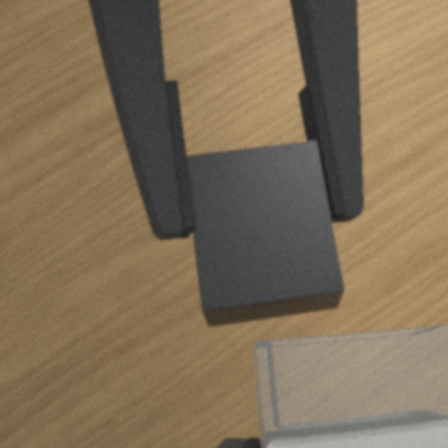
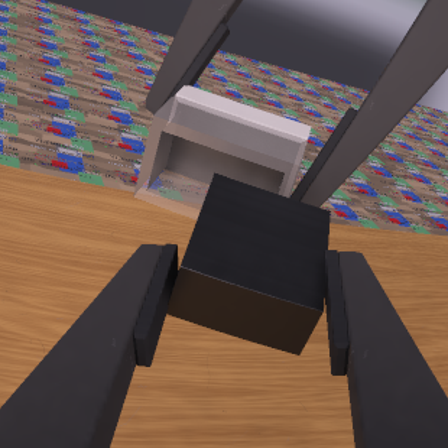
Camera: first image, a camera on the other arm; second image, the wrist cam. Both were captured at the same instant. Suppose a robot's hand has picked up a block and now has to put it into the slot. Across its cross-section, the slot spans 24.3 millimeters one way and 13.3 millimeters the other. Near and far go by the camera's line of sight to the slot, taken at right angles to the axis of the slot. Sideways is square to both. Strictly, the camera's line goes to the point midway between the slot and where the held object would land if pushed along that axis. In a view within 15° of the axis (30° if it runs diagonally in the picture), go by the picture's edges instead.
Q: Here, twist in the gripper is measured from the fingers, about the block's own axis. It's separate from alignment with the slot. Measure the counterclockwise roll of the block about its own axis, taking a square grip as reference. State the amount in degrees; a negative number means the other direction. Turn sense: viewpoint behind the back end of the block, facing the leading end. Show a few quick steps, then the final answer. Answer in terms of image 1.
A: Across its leading end, its midline runs from x=205, y=319 to x=341, y=299
Square in the fingers, that would run from x=206, y=314 to x=336, y=305
So it's rolled about 17° clockwise
Answer: -17
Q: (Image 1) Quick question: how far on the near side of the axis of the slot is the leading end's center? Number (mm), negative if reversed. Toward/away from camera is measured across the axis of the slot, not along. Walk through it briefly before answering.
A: Image 1: leading end at x=273, y=310, slot at x=345, y=337
Image 2: leading end at x=263, y=215, slot at x=213, y=182
Let g be the gap along the axis, d the offset away from image 1's camera, and s the offset to the right in image 1
s ≈ -10.9 mm
In image 1 it looks 5.4 mm out along the axis: 1.0 g - 0.06 d = 5.4
In image 2 it looks 0.6 mm out along the axis: 0.46 g + 0.89 d + 0.07 s = 0.6
Solving: g = 5.3 mm, d = -1.2 mm
Answer: 1.2
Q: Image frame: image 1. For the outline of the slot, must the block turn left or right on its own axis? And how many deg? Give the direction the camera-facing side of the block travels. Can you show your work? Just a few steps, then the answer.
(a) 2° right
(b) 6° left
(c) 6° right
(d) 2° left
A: Across its leading end, its midline runs from x=205, y=319 to x=341, y=299
Matched to the slot, that would run from x=205, y=319 to x=341, y=300
So it's rolled about 2° left
Answer: a
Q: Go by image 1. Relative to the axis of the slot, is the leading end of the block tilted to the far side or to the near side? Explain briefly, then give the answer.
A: Leading end at x=273, y=310
20 mm back along its center line: x=255, y=194
If it were straight, that would be at x=265, y=187
The difference has a component of 4.8 px to the far side
At about 1.82 px/mm, that's 4.8 / 1.82 = 2.6 mm
Its back end leans asin(2.6 / 20) = 7° that way, so its leading end points to the near side
Answer: near side
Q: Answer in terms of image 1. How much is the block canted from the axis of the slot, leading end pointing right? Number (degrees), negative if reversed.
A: 5
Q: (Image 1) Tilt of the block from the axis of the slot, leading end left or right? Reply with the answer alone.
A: right
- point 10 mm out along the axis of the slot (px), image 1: x=339, y=275
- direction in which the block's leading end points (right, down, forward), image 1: [0.21, 0.91, -0.35]
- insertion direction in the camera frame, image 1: [0.11, 0.96, -0.24]
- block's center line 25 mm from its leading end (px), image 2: x=243, y=309
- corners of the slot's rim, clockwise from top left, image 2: x=161, y=130, x=284, y=173, x=264, y=232, x=146, y=190
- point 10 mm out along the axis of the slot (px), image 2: x=200, y=205
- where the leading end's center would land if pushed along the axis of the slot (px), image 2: x=268, y=202
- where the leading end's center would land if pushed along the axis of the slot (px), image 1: x=276, y=343
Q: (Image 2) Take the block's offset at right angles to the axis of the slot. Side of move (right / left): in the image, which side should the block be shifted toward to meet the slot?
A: Left
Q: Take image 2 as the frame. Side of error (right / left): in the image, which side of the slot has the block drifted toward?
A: Right
